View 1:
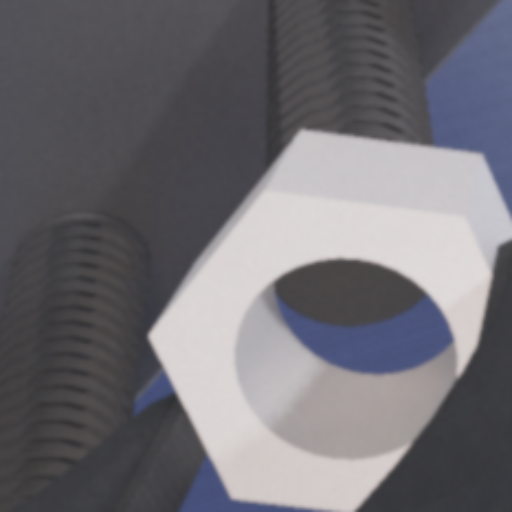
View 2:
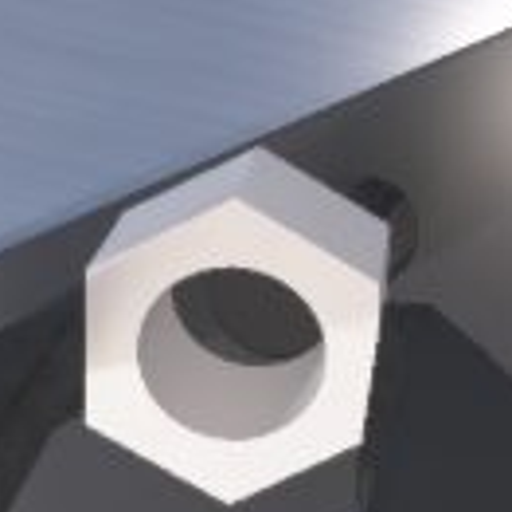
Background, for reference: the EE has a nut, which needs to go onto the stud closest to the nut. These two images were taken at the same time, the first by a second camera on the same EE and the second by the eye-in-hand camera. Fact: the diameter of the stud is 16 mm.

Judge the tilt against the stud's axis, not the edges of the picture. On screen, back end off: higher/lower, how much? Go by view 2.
Lower, 17°

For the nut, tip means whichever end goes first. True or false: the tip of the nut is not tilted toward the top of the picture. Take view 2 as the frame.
False

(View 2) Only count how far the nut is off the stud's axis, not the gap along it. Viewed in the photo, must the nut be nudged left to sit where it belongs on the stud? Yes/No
No

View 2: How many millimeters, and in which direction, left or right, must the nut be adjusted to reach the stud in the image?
1.5 mm, right

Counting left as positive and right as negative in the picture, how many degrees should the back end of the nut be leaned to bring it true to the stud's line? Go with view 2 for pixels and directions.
4°

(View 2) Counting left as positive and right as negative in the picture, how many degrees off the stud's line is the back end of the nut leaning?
-4°
